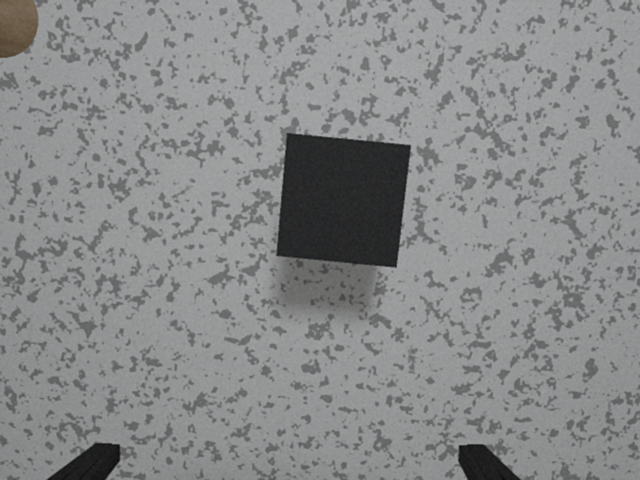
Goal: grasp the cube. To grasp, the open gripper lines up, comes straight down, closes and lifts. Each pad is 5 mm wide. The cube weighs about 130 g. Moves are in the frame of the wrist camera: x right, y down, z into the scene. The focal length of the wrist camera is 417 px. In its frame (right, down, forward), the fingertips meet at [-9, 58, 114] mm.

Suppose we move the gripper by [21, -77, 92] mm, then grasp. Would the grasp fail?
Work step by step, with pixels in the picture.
Open fingertips: [252, 200] and [438, 200]
Their height above the table: 24 mm
Way in: clear.
The fingers overlap it by 29 mm from their tips.
Width at the pads: 52 mm
Once gripped, the pads press on it about 5° from head-on.
Weight: about 130 g
Center of mass: [340, 200], 1 mm horizontally from the middle of where it's gripped
The pads can hold that.
Answer: No
